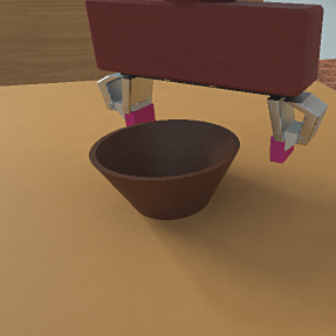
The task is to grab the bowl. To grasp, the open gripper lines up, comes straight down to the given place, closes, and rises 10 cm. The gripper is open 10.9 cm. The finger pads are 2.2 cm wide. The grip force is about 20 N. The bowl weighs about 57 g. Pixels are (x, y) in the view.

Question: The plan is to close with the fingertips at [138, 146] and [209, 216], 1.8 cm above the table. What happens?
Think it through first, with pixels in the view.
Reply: Way in: clear.
The fingers overlap it by 2.1 cm from their tips.
Width at the pads: 8.6 cm
Once gripped, the pads press on it about 5° from head-on.
Weight: about 57 g
Center of mass: [170, 174], 0.2 cm horizontally from the middle of where it's gripped
The pads can hold that.
Answer: It's held firmly, and lifts cleanly.
